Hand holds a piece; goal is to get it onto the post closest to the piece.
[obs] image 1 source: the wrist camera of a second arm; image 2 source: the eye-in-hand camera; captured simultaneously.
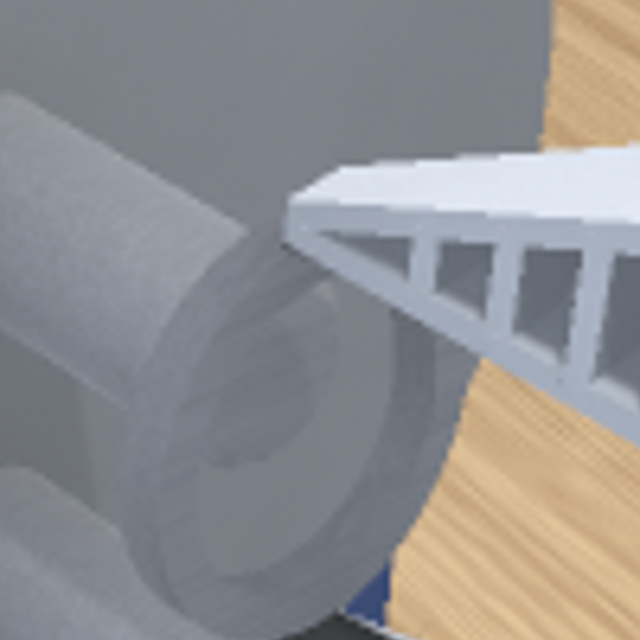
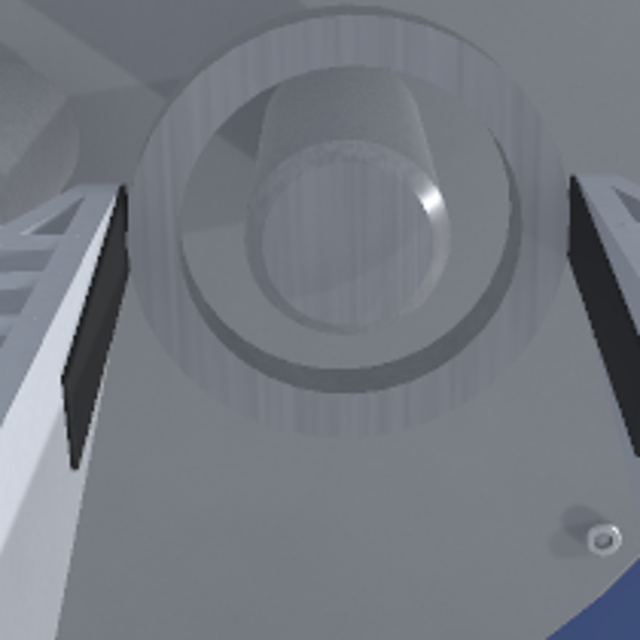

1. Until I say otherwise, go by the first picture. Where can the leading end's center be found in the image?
(278, 418)
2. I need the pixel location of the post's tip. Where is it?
(276, 377)
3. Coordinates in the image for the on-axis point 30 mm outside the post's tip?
(486, 507)
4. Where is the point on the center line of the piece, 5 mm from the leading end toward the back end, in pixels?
(312, 437)
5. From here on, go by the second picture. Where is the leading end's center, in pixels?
(346, 216)
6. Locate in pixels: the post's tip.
(347, 245)
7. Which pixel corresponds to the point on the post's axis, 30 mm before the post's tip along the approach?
(353, 357)
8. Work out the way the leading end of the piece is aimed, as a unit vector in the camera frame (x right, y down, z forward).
[-0.10, -0.25, 0.96]
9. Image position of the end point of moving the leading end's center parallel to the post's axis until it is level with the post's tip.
(346, 200)
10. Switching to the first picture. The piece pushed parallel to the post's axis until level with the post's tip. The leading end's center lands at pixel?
(241, 395)
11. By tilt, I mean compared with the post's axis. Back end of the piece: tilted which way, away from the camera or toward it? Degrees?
Toward the camera, 3°
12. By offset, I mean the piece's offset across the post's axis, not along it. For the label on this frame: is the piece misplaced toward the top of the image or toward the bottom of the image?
Bottom
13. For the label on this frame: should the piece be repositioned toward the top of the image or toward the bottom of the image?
Top
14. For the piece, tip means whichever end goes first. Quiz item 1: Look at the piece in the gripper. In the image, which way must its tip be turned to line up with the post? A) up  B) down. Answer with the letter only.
A
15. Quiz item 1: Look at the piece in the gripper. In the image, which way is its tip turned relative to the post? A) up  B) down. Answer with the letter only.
B
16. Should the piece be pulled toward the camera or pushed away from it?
pushed
